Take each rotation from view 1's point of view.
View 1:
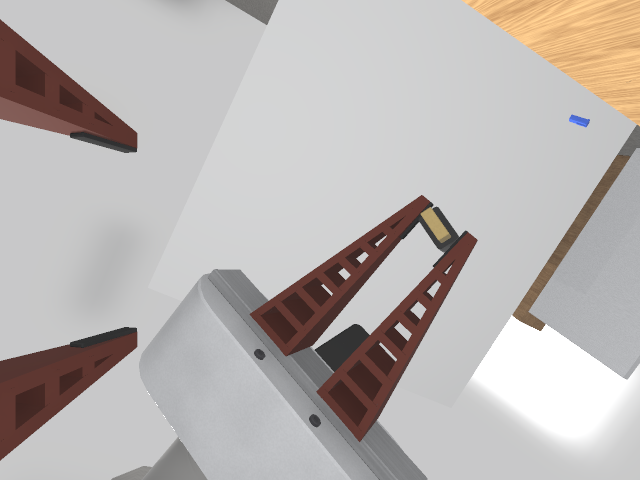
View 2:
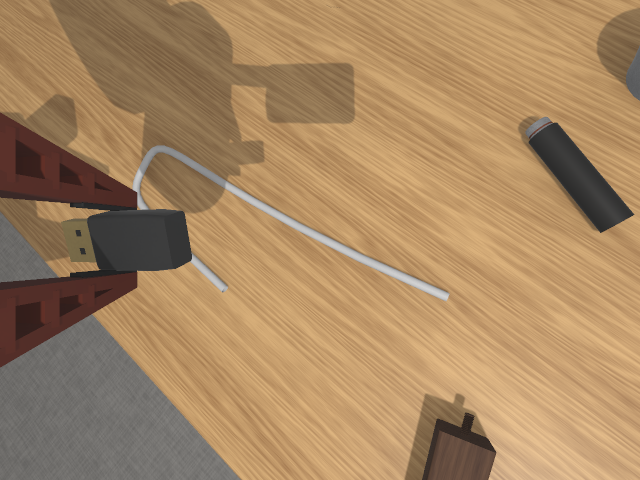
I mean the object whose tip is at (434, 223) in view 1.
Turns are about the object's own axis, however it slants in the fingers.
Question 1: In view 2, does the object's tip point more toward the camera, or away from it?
Away

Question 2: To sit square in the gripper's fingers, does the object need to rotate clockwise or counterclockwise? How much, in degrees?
15 deg counterclockwise

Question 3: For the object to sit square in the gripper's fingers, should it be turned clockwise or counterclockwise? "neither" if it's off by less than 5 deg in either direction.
Counterclockwise
